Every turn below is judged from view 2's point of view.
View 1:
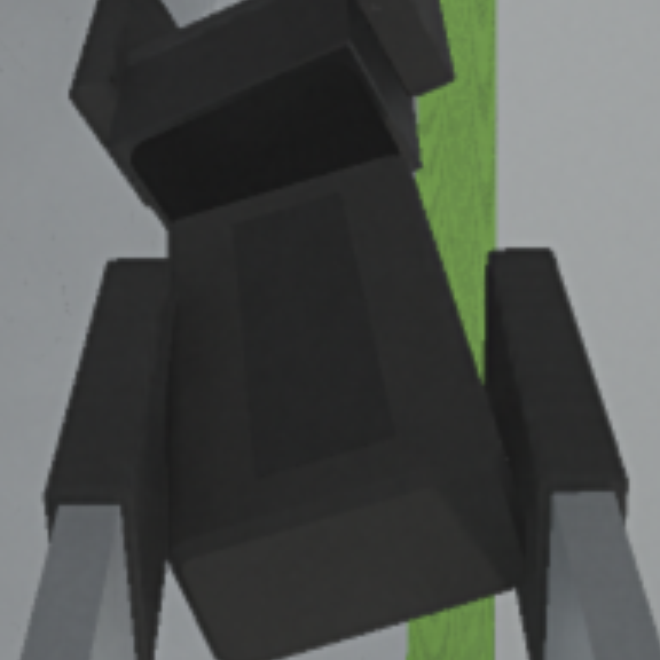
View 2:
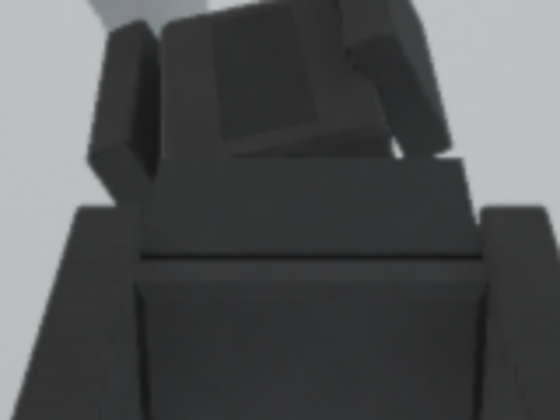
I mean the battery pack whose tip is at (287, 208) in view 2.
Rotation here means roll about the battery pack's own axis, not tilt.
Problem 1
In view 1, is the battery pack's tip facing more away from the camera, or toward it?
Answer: Away
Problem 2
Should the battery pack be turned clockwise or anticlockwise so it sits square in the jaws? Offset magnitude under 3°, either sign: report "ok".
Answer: Anticlockwise
